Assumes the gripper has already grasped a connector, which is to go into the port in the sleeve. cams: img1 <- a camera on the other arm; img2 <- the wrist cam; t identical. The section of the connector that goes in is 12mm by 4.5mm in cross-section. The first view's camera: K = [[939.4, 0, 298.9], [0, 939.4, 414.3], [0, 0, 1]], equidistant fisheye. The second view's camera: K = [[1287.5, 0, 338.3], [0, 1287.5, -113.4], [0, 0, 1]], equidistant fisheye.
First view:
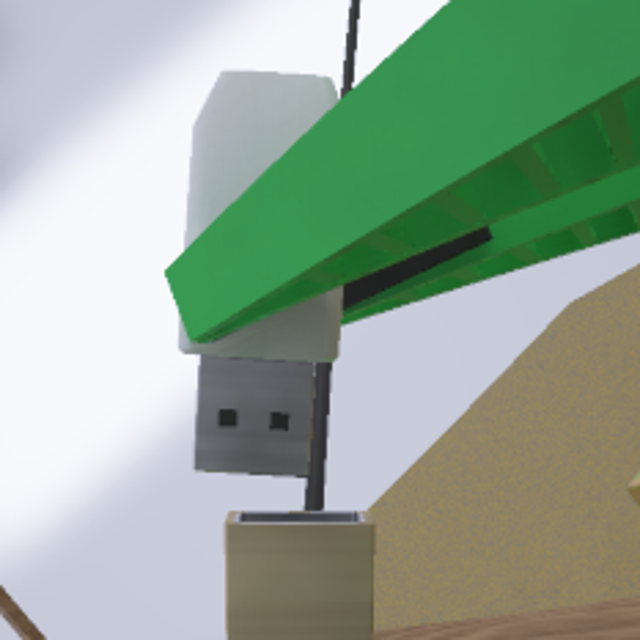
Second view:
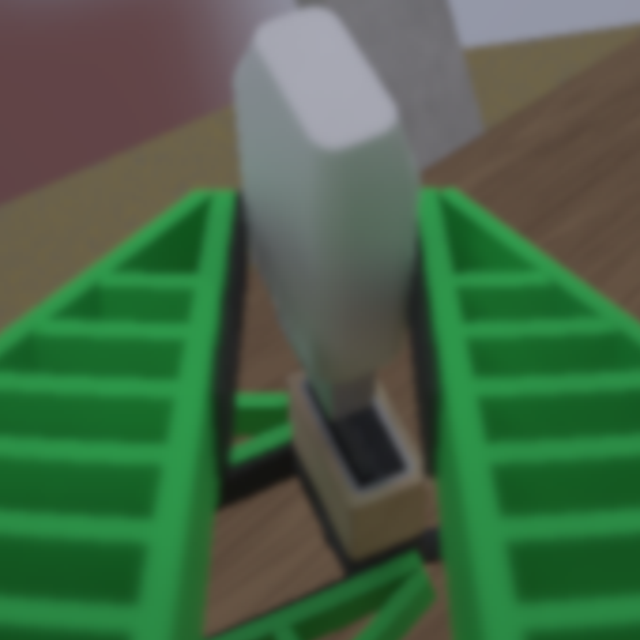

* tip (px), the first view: (250, 471)
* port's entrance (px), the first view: (299, 517)
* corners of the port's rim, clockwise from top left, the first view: (241, 512), (357, 512), (360, 522), (238, 522)
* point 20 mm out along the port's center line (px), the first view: (299, 329)
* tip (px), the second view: (325, 360)
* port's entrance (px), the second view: (355, 426)
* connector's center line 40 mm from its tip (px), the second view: (323, 91)
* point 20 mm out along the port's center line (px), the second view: (352, 314)
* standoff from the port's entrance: 5.0 mm
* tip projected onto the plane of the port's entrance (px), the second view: (326, 386)
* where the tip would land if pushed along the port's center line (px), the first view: (251, 518)
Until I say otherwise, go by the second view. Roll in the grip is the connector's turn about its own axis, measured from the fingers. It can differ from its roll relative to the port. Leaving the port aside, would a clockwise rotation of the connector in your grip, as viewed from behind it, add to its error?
No
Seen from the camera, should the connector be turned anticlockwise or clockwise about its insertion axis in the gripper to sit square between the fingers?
Clockwise
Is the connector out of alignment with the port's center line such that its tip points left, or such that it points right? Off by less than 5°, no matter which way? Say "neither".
neither
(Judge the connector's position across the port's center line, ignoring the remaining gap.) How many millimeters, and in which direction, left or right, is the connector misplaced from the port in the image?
2.5 mm, left
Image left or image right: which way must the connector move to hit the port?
Image right
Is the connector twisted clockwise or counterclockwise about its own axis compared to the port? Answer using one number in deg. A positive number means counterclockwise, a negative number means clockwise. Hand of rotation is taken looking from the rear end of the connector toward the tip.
+2
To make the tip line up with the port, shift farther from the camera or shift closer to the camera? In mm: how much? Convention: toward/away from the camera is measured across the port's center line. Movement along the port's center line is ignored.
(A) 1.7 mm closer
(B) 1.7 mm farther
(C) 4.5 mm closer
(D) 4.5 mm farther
C
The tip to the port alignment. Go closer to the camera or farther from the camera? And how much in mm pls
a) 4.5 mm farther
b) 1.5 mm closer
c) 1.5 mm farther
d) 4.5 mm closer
d
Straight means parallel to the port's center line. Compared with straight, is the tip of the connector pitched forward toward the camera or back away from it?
The tip is pitched back away from the camera.
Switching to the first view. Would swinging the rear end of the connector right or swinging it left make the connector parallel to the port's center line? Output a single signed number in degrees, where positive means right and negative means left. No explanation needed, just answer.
-4
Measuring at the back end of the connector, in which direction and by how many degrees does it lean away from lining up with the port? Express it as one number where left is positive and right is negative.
-4°
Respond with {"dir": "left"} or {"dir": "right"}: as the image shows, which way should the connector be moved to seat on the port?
{"dir": "right"}
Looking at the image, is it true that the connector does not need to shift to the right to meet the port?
No
